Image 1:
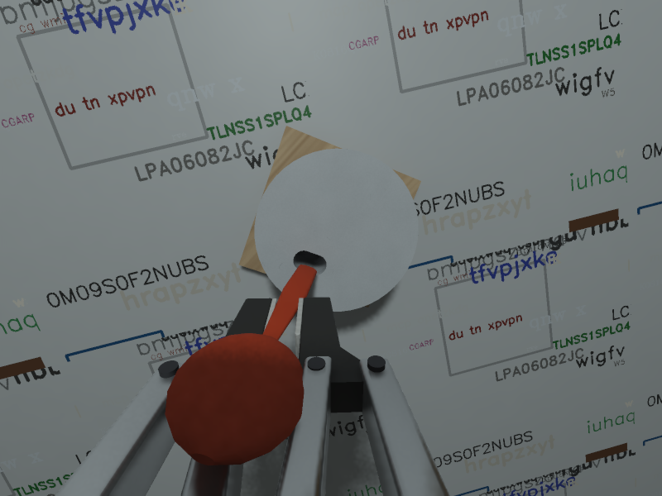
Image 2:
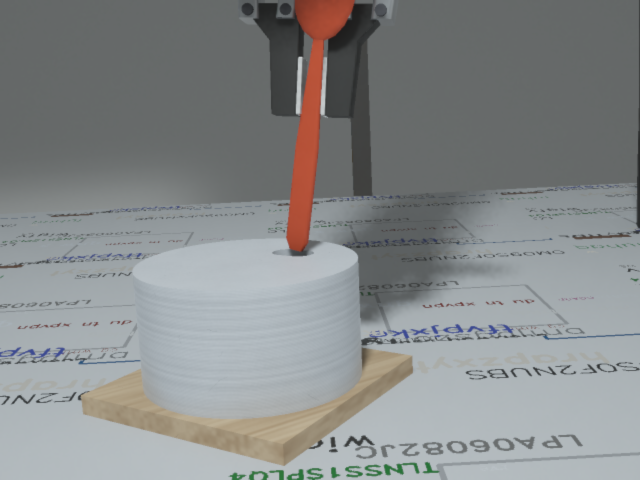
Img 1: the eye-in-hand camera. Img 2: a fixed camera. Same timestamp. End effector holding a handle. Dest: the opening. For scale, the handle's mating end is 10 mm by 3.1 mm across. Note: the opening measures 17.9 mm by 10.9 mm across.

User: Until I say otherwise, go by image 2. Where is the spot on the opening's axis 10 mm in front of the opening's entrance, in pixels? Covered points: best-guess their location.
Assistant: (291, 228)
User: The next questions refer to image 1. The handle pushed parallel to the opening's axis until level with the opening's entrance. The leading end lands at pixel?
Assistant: (308, 267)
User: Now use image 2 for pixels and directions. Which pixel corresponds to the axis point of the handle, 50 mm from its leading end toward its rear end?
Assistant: (309, 125)
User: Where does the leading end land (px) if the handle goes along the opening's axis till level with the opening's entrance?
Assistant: (296, 251)
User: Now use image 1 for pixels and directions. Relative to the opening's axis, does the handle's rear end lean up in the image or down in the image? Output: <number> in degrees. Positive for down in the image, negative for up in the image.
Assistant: -1
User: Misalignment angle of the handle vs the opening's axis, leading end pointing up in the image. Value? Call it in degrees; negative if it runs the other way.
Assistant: -1
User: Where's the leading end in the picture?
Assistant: (308, 267)
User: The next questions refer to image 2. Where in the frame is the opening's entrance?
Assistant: (292, 252)
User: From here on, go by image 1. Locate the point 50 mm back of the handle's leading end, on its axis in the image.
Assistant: (291, 300)
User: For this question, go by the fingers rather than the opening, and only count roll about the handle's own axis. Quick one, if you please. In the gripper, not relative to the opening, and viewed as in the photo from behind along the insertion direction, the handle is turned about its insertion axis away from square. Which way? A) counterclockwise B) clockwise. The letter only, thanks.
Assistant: B
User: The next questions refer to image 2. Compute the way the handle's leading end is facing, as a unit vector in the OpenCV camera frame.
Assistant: [-0.11, 0.96, 0.25]
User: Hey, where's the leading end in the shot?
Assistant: (296, 249)
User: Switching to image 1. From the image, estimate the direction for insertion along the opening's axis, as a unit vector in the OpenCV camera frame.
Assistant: [-0.10, -0.20, 0.97]
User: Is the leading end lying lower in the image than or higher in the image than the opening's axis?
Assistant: lower
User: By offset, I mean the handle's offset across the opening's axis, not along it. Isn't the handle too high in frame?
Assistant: No
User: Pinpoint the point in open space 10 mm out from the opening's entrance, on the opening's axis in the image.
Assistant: (310, 267)
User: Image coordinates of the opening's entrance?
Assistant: (310, 262)
